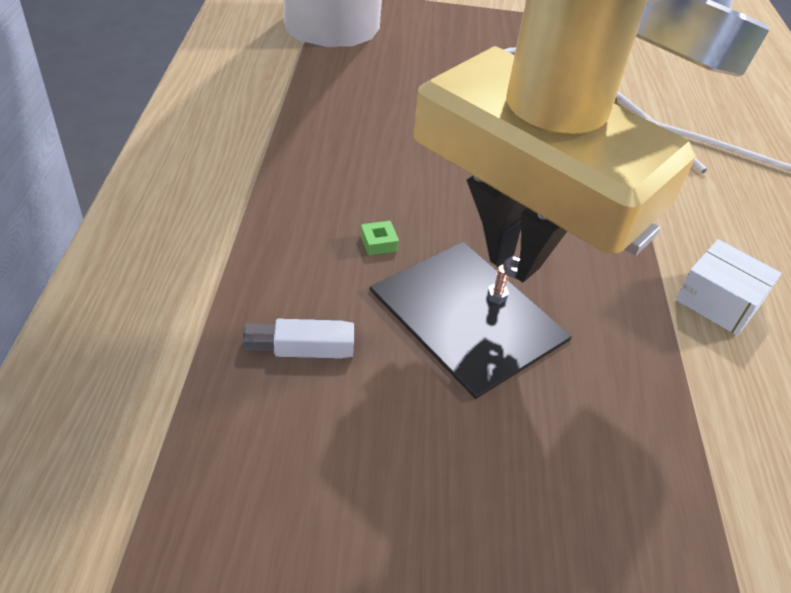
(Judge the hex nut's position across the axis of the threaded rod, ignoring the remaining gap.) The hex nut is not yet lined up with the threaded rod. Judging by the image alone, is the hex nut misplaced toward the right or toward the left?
Toward the right

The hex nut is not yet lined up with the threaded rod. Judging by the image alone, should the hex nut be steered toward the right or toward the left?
Toward the left

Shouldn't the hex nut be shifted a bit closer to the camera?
No

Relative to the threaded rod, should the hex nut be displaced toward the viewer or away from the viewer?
Away from the viewer
